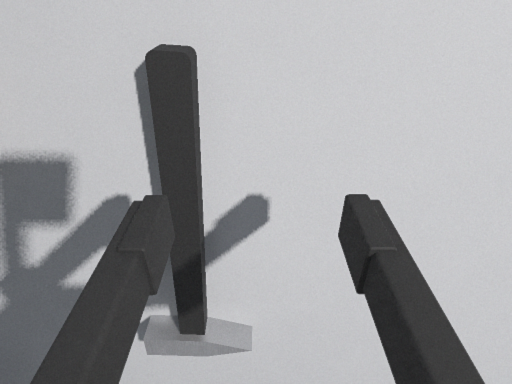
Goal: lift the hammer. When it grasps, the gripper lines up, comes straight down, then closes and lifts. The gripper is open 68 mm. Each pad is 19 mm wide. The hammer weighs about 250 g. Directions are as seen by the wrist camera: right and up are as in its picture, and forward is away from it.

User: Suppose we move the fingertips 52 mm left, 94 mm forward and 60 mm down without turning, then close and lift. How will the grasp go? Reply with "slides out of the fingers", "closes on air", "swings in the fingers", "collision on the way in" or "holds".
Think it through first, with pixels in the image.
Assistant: Open fingertips: (133, 292) and (230, 291)
Their height above the table: 10 mm
Way in: clear.
The fingers overlap it by 6 mm from their tips.
Width at the pads: 18 mm
Once gripped, the pads press on it head-on.
Weight: about 250 g
Center of mass: (190, 323), 38 mm horizontally from the middle of where it's gripped
The pads can hold that.
Answer: holds

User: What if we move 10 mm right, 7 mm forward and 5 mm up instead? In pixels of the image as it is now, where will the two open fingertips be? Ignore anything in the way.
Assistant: (198, 204) and (359, 203)

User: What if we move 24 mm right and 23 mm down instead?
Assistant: (232, 273) and (401, 272)

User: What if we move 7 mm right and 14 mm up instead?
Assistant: (189, 182) and (358, 182)

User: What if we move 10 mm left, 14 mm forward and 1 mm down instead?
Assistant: (157, 217) and (309, 216)

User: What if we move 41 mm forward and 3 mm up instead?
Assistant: (192, 205) and (320, 205)

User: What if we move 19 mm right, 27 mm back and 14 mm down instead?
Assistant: (210, 268) and (426, 267)

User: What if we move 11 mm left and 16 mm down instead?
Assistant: (143, 255) and (313, 255)

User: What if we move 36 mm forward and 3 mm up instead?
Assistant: (190, 206) and (321, 205)
